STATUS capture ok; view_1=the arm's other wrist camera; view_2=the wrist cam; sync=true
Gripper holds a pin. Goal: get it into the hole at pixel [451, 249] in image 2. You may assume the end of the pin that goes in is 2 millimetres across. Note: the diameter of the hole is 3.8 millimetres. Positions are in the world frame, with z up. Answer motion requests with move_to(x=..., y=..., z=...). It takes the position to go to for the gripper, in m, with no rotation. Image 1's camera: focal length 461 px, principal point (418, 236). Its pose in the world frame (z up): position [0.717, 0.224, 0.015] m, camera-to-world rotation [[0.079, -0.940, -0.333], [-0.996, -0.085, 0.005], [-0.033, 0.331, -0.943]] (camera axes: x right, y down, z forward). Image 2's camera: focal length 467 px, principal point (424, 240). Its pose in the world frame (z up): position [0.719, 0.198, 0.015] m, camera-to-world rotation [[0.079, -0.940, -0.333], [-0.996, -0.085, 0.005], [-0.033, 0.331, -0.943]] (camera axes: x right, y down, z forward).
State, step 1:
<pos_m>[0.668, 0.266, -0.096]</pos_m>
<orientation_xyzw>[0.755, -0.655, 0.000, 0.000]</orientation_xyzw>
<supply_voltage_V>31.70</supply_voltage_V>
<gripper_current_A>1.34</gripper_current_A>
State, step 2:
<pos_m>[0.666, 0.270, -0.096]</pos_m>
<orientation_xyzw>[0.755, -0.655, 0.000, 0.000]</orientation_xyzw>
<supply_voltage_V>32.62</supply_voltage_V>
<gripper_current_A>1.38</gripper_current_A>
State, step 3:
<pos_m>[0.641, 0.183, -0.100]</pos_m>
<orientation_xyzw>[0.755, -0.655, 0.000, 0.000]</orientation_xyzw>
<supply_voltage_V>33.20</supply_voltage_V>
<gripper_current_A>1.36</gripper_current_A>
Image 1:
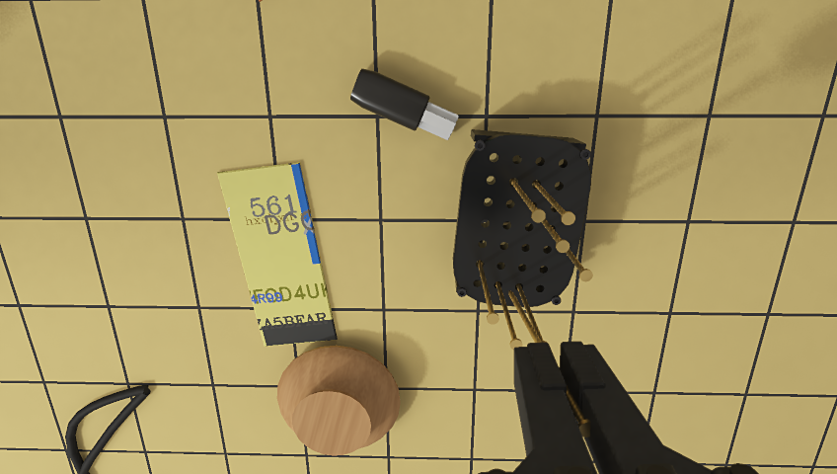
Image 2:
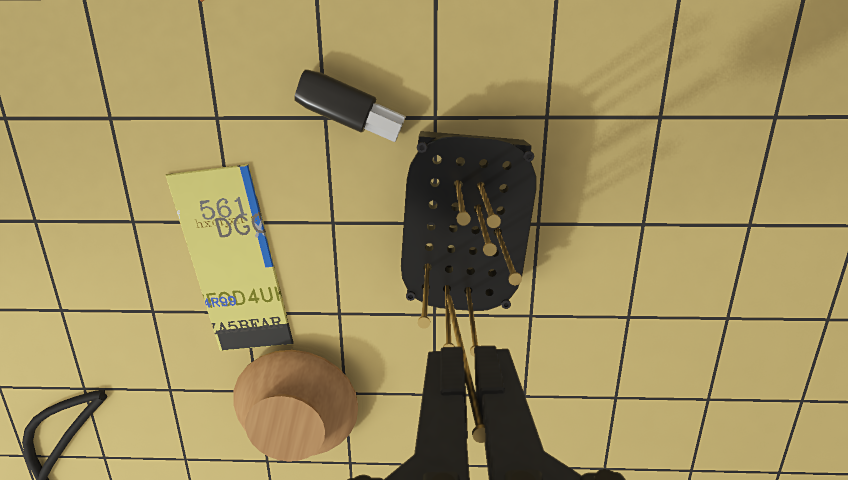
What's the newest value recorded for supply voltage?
33.20 V
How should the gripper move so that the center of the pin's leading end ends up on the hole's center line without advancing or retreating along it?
move_to(x=0.649, y=0.182, z=-0.100)
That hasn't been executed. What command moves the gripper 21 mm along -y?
move_to(x=0.641, y=0.162, z=-0.100)
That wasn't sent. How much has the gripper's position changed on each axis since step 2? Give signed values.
[-0.025, -0.087, -0.004]
